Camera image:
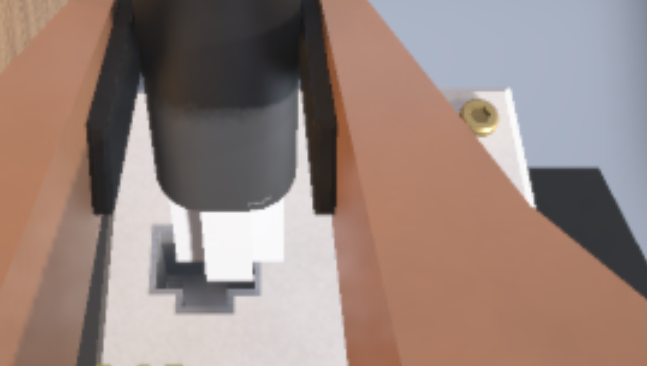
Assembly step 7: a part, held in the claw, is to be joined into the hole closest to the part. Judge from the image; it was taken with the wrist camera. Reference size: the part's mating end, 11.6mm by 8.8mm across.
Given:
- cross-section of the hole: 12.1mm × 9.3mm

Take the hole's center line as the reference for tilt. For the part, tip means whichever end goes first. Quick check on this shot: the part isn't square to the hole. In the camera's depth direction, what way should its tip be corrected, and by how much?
Away from the camera, 7.7°
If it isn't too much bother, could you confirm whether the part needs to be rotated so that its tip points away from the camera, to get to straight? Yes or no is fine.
Yes
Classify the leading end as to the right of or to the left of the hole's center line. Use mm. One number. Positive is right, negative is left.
3.2
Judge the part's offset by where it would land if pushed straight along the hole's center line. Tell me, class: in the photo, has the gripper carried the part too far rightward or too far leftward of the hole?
It has carried it too far rightward.
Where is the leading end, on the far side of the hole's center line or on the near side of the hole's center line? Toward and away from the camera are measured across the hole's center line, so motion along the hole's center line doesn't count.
Near side
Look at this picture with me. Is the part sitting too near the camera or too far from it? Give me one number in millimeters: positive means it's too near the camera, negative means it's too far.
+2.7 mm
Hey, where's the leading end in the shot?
(230, 233)
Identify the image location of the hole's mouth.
(205, 259)
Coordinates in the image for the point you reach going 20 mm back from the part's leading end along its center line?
(224, 127)
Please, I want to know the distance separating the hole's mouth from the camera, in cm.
13.2 cm
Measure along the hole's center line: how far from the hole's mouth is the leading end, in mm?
14.0 mm
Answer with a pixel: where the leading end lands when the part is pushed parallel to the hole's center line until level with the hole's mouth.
(233, 279)
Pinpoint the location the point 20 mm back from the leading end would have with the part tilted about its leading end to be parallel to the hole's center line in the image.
(225, 152)
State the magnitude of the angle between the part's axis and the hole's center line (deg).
7.7
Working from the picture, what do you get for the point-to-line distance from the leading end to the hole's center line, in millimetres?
4.2
